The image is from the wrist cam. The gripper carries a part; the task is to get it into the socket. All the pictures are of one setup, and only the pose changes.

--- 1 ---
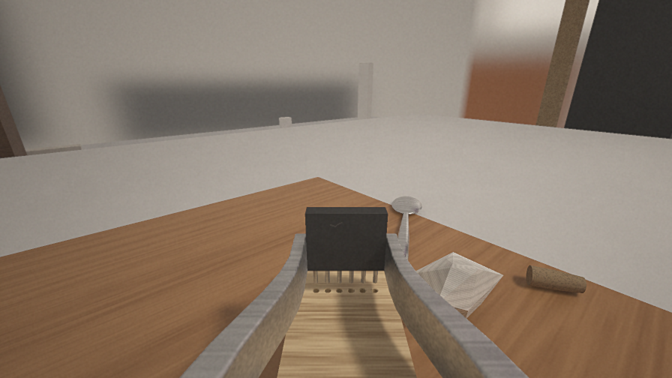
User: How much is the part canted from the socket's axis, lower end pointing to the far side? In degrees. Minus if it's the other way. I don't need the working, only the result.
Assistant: 0
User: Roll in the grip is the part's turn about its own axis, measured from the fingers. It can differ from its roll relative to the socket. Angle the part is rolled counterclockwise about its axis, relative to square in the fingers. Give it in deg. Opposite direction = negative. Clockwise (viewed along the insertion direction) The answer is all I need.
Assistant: 0
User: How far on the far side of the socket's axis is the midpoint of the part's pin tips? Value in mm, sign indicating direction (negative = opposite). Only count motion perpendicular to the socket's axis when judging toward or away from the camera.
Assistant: 0.0
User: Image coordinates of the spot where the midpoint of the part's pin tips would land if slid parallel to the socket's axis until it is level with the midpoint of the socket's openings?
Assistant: [345, 290]
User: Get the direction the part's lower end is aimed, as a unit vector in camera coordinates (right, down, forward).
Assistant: [0.00, 0.93, 0.36]

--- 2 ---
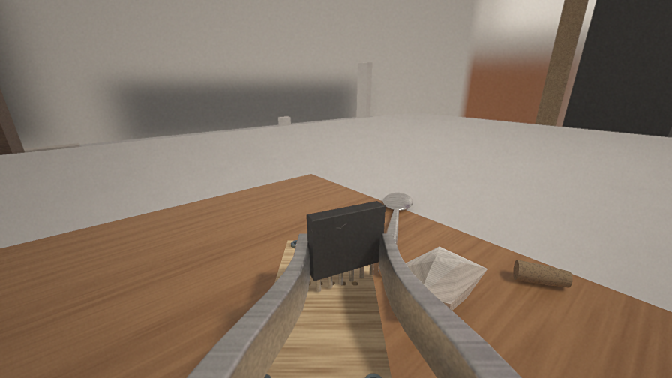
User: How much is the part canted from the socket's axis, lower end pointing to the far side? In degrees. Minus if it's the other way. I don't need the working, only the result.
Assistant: 0
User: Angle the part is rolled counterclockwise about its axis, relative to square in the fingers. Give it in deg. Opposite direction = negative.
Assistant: 26
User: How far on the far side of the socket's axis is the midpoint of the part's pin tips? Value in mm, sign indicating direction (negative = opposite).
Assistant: -0.2
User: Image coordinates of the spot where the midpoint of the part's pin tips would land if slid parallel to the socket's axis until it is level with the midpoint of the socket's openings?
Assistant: [346, 283]
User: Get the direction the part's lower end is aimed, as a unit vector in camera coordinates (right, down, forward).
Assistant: [0.00, 0.93, 0.36]

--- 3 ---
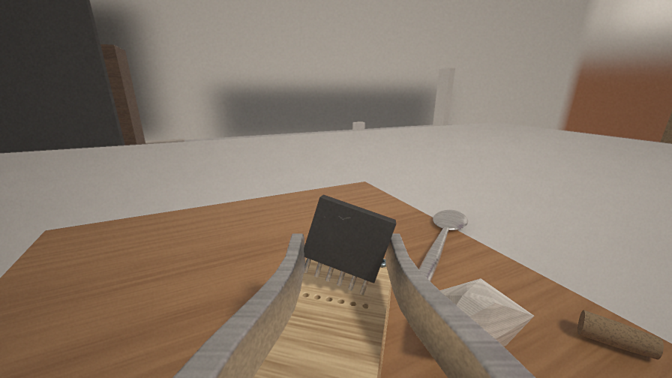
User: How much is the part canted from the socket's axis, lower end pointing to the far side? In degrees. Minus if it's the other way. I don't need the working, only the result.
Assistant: -8
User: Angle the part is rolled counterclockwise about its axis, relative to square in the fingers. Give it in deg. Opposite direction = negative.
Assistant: -10
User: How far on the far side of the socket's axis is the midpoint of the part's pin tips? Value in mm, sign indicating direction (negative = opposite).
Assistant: 5.2
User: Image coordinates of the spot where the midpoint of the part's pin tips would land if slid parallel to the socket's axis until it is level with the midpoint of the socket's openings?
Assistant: [333, 291]
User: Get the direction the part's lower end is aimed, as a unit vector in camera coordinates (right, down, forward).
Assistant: [-0.30, 0.93, 0.19]
